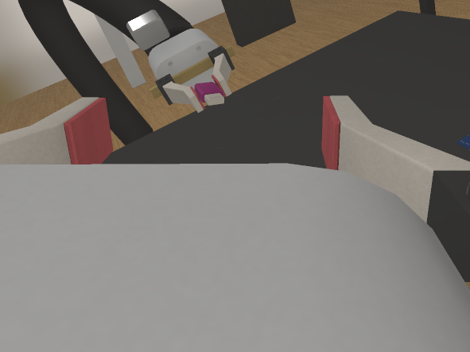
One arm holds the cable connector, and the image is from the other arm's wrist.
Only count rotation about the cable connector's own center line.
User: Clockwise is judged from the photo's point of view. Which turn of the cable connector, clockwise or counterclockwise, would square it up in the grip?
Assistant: counterclockwise

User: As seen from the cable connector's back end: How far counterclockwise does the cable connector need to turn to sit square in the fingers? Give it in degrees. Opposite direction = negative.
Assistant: -25

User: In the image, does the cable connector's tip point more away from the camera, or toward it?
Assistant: toward
